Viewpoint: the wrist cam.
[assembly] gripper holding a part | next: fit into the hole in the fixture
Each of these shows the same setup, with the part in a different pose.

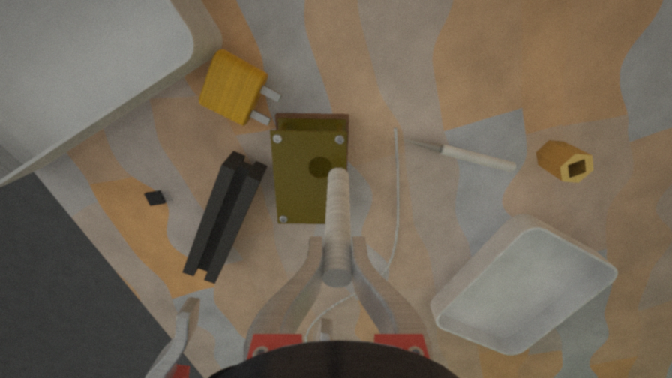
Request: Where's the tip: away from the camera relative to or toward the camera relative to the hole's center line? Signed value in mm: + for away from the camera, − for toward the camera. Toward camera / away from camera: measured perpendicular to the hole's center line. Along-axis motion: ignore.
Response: +0.6
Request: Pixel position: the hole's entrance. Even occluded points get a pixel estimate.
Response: (320, 167)
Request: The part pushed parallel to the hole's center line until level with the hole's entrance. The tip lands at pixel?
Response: (338, 169)

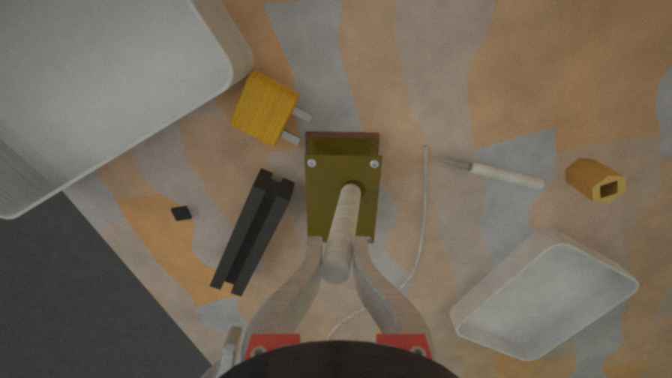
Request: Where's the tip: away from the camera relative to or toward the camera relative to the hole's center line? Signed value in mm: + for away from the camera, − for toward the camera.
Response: -0.3
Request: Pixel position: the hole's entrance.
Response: (353, 190)
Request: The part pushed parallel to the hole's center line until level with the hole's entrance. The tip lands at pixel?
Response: (350, 190)

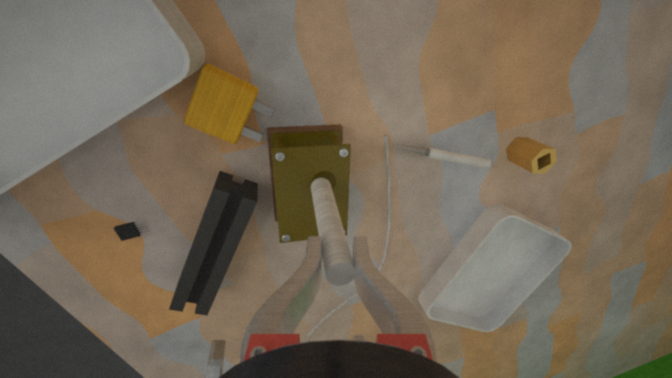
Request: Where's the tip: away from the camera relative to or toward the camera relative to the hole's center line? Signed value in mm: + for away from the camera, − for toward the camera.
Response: +1.2
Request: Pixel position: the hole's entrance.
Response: (324, 182)
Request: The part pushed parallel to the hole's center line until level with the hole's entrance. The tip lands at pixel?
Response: (320, 185)

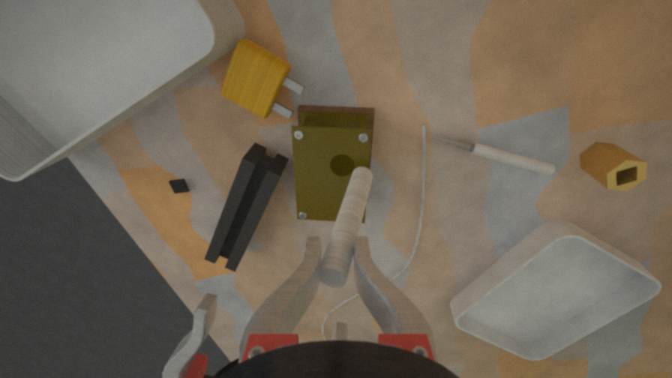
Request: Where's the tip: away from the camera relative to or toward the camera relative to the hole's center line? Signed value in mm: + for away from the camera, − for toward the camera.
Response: +3.3
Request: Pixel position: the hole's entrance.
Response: (342, 165)
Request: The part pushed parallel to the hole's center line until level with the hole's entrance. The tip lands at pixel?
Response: (362, 171)

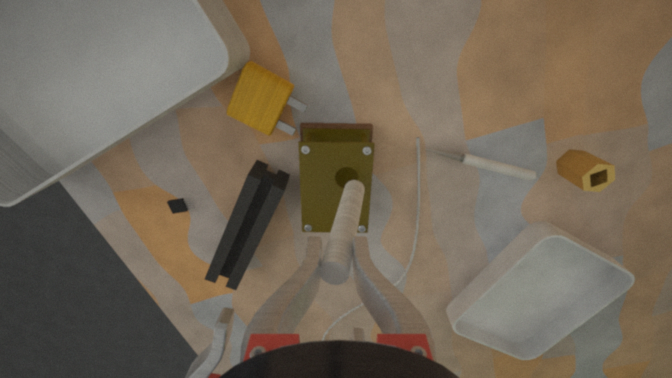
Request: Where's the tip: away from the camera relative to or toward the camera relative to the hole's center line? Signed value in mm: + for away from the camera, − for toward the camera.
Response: +4.1
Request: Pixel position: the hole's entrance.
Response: (346, 177)
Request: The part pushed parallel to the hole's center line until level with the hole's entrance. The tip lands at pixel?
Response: (353, 181)

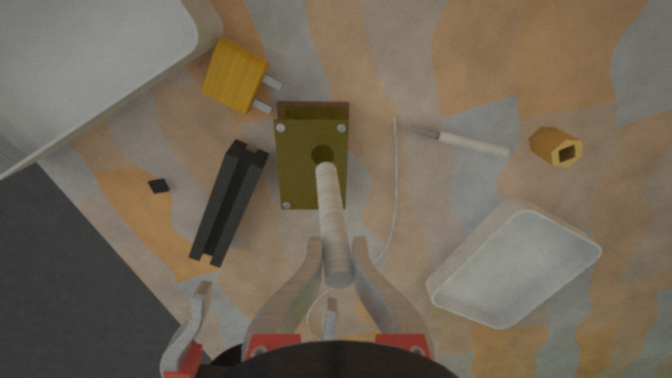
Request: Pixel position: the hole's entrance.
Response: (322, 155)
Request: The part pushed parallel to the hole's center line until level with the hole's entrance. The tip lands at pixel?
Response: (326, 155)
